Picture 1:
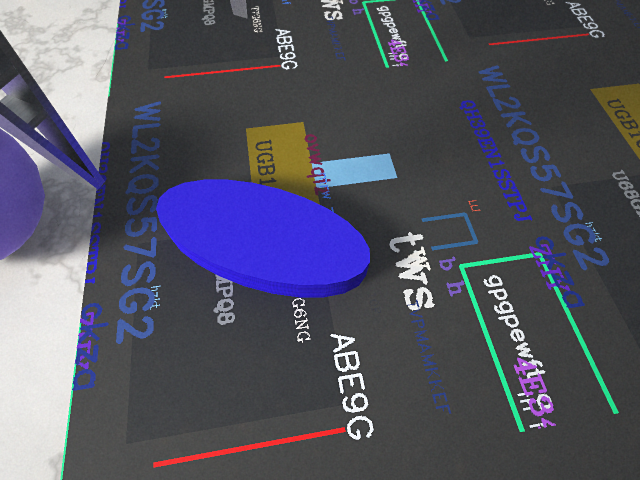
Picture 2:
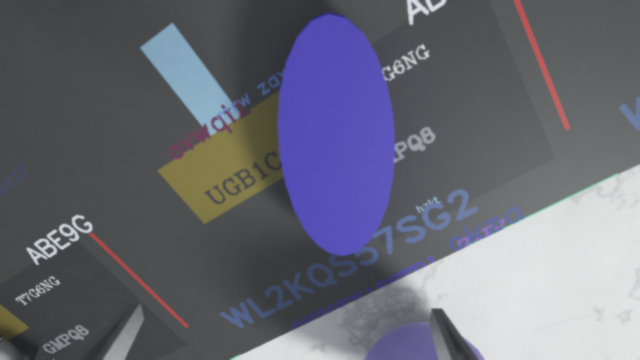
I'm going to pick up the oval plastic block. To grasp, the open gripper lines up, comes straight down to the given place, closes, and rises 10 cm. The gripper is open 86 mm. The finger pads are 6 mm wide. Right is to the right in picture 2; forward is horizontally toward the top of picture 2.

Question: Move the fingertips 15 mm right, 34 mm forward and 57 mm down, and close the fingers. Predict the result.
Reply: It's held firmly, and lifts cleanly.
